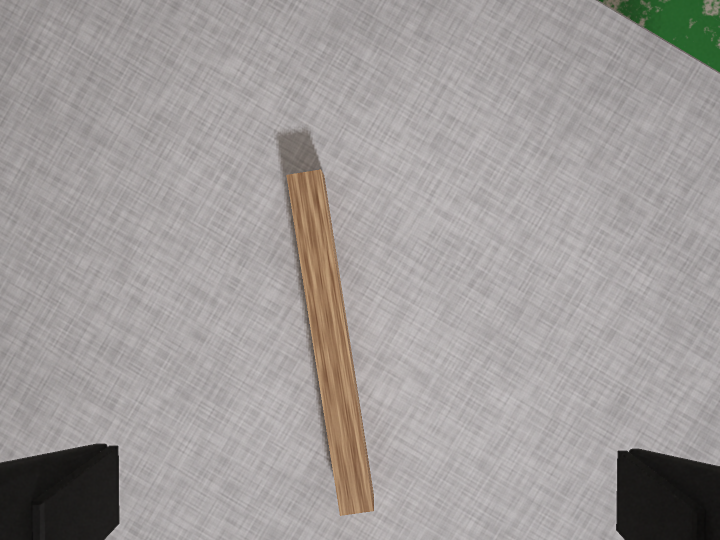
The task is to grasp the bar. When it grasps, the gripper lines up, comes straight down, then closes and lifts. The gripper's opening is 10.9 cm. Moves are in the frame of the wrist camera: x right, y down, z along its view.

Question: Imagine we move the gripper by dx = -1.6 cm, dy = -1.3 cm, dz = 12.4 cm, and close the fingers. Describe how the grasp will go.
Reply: The fingers miss it, and close on air.

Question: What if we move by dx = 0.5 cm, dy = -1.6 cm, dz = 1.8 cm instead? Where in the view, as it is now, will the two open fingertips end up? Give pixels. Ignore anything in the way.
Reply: [172, 392] and [599, 396]
